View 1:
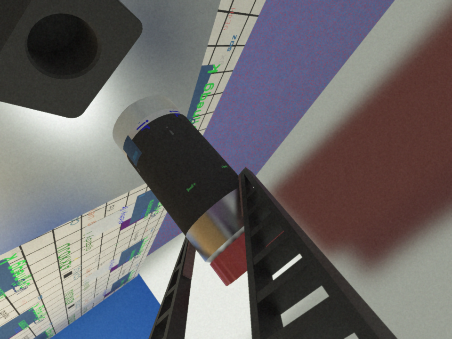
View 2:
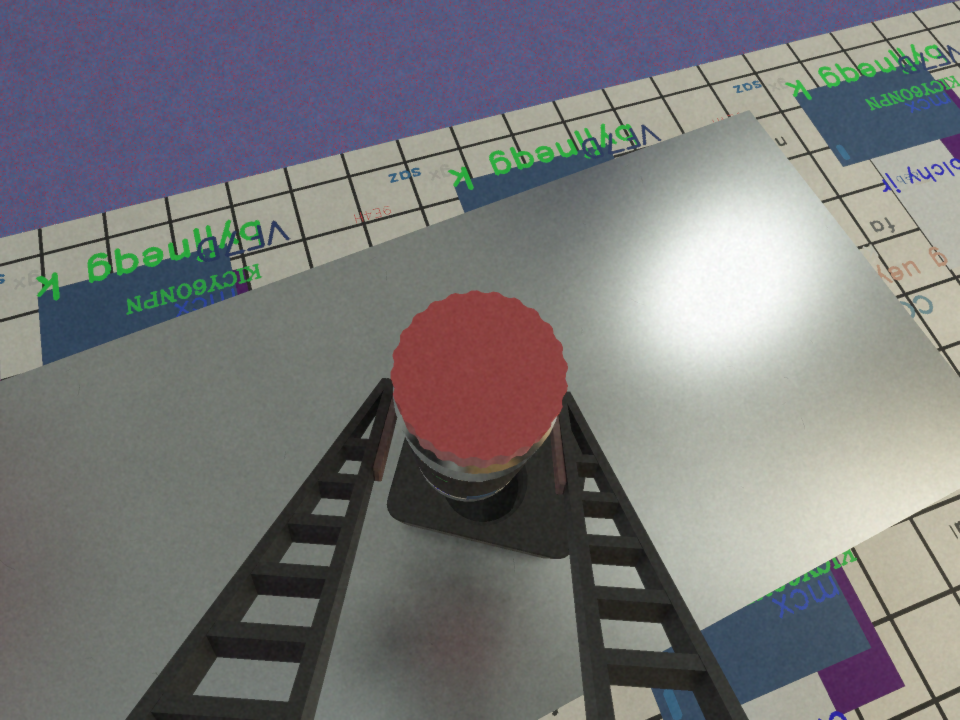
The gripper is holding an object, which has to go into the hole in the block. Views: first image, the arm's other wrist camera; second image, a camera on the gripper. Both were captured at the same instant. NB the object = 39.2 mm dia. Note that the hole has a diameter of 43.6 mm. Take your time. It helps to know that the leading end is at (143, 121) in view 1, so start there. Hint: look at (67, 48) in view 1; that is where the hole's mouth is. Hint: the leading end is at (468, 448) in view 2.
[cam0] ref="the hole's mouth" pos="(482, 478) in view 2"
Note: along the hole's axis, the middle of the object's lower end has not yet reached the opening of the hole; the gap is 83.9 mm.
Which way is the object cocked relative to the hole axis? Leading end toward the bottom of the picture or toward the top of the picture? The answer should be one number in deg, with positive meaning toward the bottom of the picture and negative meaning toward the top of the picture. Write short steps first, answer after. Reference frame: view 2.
Leading end at (468, 448)
50 mm back along its center line: (472, 419)
If it were straight, that would be at (469, 416)
The difference has a component of 2.7 px toward the bottom of the picture
At about 3.35 px/mm, that's 2.7 / 3.35 = 0.8 mm
Its back end leans asin(0.8 / 50) = 1° that way, so its leading end points toward the top of the picture
Answer: -1
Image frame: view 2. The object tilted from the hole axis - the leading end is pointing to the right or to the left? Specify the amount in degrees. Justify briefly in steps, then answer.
Leading end at (468, 448)
50 mm back along its center line: (472, 419)
If it were straight, that would be at (469, 416)
The difference has a component of 3.0 px to the right
At about 3.43 px/mm, that's 3.0 / 3.43 = 0.9 mm
Its back end leans asin(0.9 / 50) = 1° that way, so its leading end points to the left
Answer: left, 1°
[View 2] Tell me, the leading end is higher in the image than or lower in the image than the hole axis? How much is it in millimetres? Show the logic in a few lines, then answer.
Leading end at (468, 448), hole at (482, 478)
Gap along the axis ≈ 83.9 mm
Pushed straight in, it lands at (467, 478)
Its miss has a component of 0.3 px toward the top of the picture
Scale that way ≈ 1.92 px/mm
Offset = 0.3 / 1.92 = 0.2 mm
Answer: higher, 0.2 mm
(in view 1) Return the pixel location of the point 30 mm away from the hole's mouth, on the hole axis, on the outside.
(90, 75)
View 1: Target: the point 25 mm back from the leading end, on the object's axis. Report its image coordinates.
(168, 151)
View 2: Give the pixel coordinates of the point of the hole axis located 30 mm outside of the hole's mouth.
(484, 470)
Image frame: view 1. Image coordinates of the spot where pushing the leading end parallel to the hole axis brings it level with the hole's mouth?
(71, 37)
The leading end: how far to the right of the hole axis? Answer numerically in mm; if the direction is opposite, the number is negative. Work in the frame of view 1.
6.9
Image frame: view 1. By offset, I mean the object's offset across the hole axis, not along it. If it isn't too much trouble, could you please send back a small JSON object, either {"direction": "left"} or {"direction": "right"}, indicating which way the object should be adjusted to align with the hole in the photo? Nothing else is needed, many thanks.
{"direction": "left"}
